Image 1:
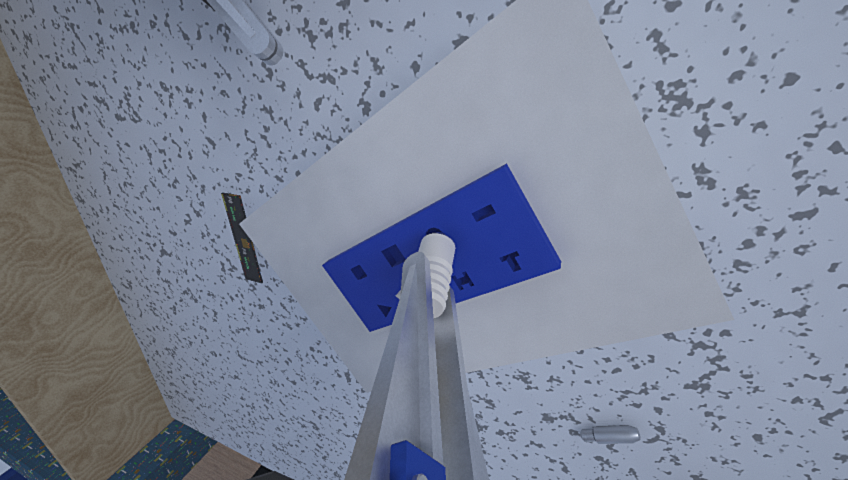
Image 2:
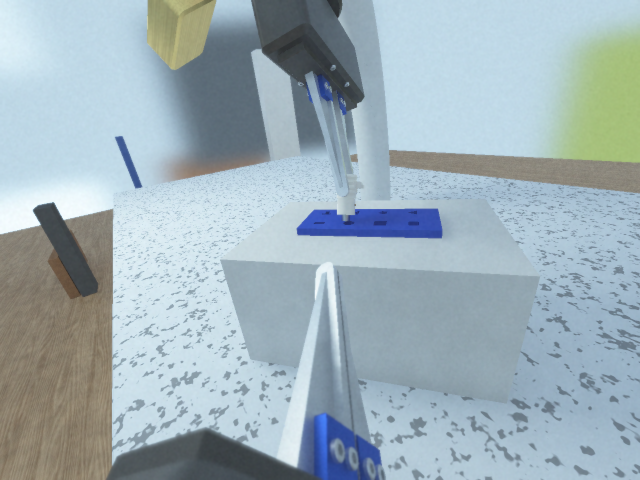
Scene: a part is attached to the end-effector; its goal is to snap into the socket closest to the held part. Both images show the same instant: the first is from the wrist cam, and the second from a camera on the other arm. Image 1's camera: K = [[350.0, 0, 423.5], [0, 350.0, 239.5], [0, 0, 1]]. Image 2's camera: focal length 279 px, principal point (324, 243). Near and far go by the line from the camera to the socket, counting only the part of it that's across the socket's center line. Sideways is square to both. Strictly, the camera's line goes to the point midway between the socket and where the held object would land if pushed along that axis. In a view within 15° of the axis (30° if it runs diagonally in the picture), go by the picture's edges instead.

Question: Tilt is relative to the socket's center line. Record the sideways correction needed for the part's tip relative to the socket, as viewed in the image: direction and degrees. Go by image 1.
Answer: Right, 17°
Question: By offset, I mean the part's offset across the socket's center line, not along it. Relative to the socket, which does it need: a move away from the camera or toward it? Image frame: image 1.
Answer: away
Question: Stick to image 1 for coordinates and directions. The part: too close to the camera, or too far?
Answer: Too close
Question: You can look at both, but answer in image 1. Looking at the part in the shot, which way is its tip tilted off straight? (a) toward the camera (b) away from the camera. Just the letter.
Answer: a
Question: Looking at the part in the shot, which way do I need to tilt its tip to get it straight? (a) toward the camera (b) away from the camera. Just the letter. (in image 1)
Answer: b
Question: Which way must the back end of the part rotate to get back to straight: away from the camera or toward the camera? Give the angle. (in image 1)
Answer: Toward the camera, 10°
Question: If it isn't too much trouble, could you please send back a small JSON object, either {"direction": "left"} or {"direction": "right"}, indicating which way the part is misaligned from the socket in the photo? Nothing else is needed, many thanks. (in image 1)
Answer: {"direction": "right"}
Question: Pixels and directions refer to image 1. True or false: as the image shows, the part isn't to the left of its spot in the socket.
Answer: True
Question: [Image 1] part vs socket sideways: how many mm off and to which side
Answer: 2.4 mm, right
